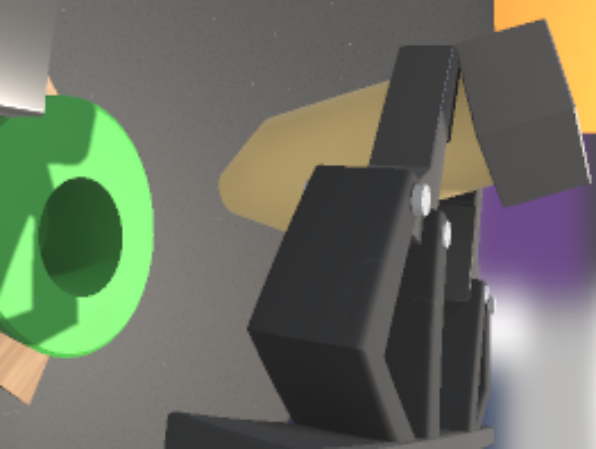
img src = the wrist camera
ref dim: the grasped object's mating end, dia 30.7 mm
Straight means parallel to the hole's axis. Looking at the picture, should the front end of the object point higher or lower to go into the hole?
higher

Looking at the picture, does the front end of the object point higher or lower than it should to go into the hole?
lower
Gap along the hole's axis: 0.0431 m
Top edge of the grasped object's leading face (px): [228, 171]
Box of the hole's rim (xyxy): [38, 177, 122, 297]
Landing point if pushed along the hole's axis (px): [126, 182]
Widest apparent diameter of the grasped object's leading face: 43 px
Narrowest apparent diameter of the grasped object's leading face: 22 px

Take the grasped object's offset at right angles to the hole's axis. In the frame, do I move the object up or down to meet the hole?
down

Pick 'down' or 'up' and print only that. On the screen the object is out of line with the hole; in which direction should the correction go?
down

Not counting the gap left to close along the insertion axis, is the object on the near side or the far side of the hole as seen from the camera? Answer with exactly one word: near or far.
far

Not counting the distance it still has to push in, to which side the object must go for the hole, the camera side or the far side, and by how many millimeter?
To the camera side, 16.6 mm.
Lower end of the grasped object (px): [231, 192]
